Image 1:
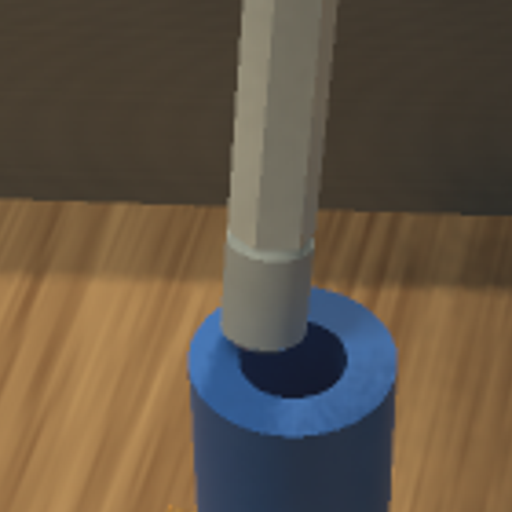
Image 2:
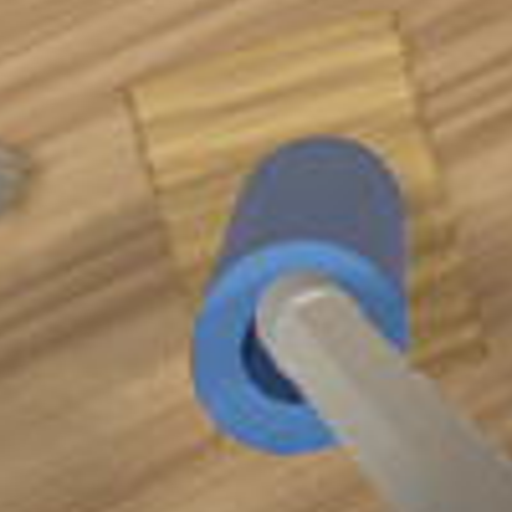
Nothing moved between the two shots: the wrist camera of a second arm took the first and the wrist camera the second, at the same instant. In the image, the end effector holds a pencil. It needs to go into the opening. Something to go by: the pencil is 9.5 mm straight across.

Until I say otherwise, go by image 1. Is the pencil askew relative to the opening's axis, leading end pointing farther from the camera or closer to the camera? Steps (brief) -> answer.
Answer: If it were straight, the pencil would be seen about 45° from end-on
It's seen about 58° from end-on
Its rear end leans 58 - 45 = 13° farther from the camera, so its leading end points closer to the camera
Answer: closer
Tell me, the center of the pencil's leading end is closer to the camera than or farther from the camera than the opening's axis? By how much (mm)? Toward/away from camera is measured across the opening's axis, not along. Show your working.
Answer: Image 1: leading end at (262, 335), opening at (293, 358)
Image 2: leading end at (297, 311), opening at (297, 348)
Let g be the gap along the axis, d the offset away from image 1's camera, and s the offset to the right in image 1
s ≈ -3.3 mm
In image 1 it looks 2.6 mm out along the axis: 0.69 g + 0.72 d + 0.01 s = 2.6
In image 2 it looks -3.7 mm out along the axis: 0.31 g - 0.69 d + 0.65 s = -3.7
Solving: g = 1.0 mm, d = 2.7 mm
Answer: 2.7 mm farther
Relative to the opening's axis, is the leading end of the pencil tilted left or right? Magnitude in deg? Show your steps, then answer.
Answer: Leading end at (262, 335)
30 mm back along its center line: (283, 85)
If it were straight, that would be at (258, 121)
The difference has a component of 25.3 px right
At about 9.98 px/mm, that's 25.3 / 9.98 = 2.5 mm
Its rear end leans asin(2.5 / 30) = 5° that way, so its leading end points left
Answer: 5° left
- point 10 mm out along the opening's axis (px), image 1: (292, 293)
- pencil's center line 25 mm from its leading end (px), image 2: (346, 366)
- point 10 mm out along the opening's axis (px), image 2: (292, 379)
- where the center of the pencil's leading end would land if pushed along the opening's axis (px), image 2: (298, 308)
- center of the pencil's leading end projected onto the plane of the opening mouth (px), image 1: (262, 341)
